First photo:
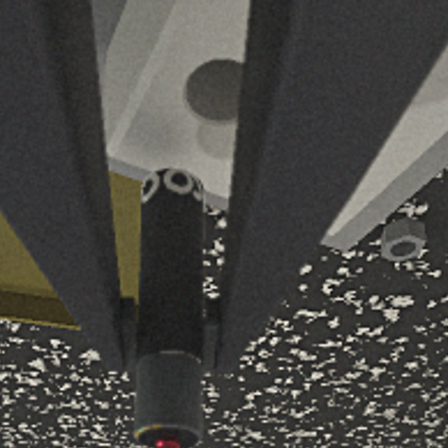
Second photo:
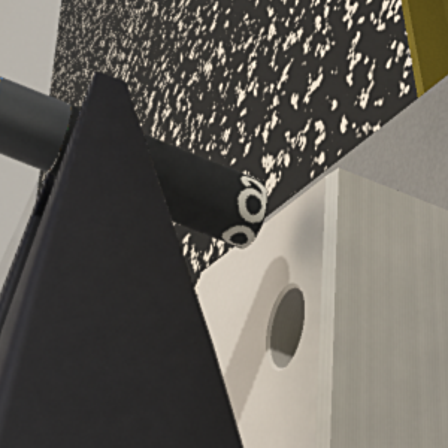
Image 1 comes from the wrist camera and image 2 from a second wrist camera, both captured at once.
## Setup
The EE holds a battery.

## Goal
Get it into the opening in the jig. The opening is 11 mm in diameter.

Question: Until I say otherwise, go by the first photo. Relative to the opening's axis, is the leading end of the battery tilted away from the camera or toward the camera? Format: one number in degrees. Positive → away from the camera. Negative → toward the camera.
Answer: 1

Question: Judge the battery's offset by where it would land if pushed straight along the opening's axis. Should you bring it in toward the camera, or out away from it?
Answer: In toward the camera

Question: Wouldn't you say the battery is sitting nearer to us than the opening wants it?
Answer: No
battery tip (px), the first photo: [172, 189]
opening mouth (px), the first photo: [221, 94]
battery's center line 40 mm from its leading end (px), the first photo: [168, 415]
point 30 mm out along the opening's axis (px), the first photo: [223, 273]
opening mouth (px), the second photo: [284, 326]
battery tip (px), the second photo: [252, 214]
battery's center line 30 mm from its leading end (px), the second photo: [70, 142]
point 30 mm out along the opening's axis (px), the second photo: [91, 251]
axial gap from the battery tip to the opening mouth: 7 mm
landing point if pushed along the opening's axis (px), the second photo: [296, 231]
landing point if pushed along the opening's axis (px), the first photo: [173, 151]

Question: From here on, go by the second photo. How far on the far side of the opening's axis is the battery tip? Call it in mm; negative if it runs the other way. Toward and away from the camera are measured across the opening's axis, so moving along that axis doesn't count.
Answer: 4

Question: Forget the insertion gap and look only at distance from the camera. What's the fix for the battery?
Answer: Move it toward the camera.
